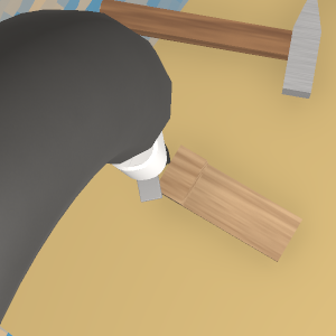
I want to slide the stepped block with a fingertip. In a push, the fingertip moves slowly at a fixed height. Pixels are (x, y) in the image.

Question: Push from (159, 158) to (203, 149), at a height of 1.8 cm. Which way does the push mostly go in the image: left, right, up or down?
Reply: right

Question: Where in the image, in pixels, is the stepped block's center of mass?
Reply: (217, 198)

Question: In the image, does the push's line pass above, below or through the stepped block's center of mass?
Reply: Above it

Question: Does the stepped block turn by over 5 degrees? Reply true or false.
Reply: true
